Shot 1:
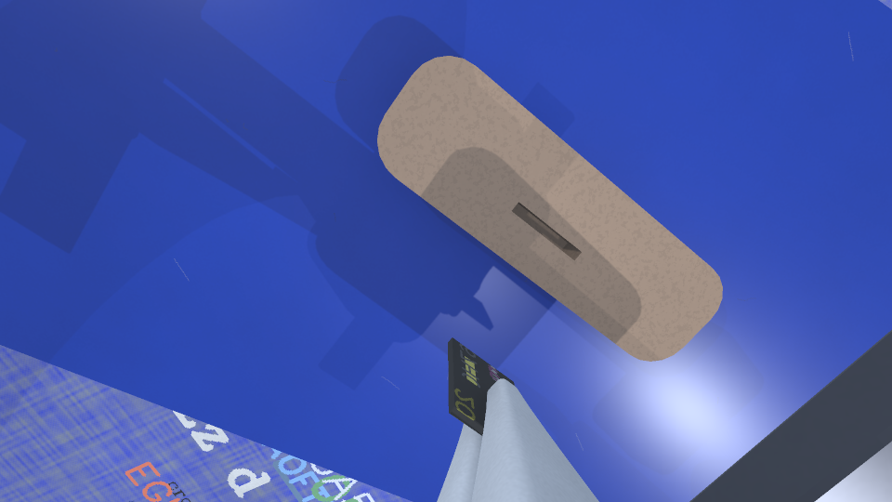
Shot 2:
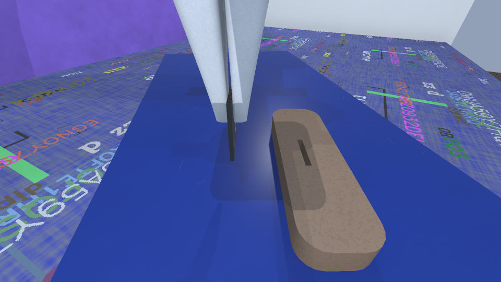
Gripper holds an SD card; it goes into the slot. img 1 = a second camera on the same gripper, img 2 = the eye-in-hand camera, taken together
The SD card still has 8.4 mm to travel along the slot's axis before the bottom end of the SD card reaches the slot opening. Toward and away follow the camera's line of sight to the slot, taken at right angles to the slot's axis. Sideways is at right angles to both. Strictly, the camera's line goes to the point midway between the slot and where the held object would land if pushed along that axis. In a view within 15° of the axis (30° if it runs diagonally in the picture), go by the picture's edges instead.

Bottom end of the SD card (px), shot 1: [481, 362]
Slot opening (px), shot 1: [547, 231]
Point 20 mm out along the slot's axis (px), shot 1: [570, 247]
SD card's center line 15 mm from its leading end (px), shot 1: [486, 392]
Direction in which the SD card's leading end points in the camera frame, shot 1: [0.00, -0.24, 0.97]
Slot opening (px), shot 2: [303, 151]
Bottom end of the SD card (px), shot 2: [233, 147]
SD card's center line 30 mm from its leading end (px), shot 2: [230, 96]
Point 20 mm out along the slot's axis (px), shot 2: [309, 123]
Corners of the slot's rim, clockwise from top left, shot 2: [297, 139], [302, 139], [311, 165], [305, 165]
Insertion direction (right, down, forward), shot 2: [-0.02, 0.81, 0.58]
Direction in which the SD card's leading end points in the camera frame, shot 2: [0.00, 0.83, 0.56]
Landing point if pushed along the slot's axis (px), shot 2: [234, 159]
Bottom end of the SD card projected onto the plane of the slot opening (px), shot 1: [478, 348]

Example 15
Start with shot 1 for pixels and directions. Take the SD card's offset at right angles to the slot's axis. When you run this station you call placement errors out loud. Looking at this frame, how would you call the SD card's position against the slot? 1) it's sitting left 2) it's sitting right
1

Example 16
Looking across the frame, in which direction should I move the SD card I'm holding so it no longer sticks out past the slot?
To the right.

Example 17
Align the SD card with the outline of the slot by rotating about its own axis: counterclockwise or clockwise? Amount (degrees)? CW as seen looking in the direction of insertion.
Counterclockwise, 1°

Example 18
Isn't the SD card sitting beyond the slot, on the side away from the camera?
Yes

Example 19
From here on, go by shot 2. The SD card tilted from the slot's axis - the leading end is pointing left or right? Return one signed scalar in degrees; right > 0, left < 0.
1
